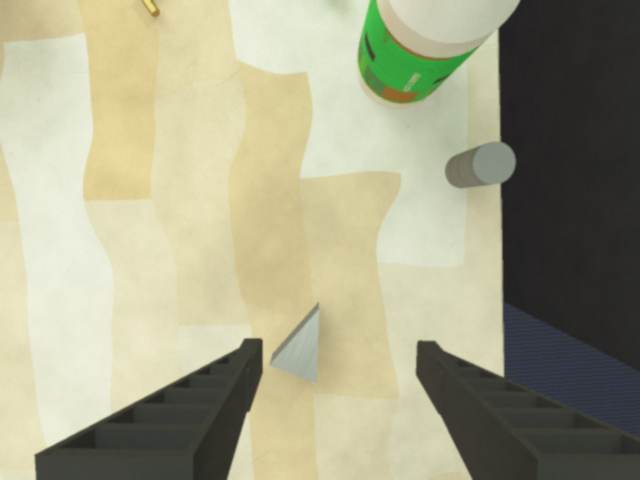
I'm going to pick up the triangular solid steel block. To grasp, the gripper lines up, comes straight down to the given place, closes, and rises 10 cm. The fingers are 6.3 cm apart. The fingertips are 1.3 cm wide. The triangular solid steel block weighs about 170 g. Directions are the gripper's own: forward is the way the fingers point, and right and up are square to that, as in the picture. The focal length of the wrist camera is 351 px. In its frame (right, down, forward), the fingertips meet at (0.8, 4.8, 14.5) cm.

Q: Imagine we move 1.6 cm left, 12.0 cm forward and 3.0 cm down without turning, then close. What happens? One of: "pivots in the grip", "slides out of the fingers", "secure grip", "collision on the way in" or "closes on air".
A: secure grip

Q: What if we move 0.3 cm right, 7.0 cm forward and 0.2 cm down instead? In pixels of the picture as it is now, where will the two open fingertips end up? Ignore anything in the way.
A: (285, 311) and (388, 312)

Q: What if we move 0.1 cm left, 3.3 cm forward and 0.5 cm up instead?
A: (271, 319) and (395, 321)

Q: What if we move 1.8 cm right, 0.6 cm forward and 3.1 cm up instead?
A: (308, 280) and (457, 282)
